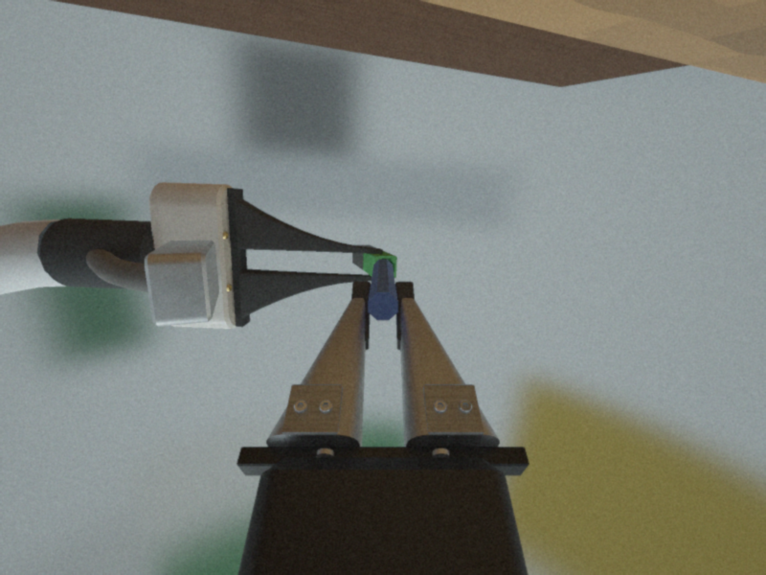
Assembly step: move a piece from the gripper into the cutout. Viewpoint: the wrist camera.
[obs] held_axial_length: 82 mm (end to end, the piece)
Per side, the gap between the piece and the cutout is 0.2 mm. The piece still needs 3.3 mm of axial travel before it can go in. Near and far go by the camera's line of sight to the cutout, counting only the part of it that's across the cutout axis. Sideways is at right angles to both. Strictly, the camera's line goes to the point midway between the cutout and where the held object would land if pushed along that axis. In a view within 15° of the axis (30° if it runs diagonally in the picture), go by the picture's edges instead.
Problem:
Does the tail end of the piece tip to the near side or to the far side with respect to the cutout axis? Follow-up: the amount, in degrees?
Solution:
near side, 16°
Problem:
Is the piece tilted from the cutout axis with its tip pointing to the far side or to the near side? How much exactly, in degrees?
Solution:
far side, 16°
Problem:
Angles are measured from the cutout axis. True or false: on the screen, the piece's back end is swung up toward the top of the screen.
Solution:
False
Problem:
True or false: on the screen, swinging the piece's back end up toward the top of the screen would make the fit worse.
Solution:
False
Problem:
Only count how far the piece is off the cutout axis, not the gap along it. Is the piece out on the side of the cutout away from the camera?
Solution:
No
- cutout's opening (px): (385, 267)
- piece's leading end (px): (383, 268)
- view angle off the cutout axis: 21°
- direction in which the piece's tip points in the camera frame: [0.00, -0.24, 0.97]
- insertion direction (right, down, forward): [-0.31, -0.23, 0.92]
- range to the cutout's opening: 22.7 cm
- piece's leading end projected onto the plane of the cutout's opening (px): (381, 267)
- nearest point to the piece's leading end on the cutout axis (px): (387, 268)
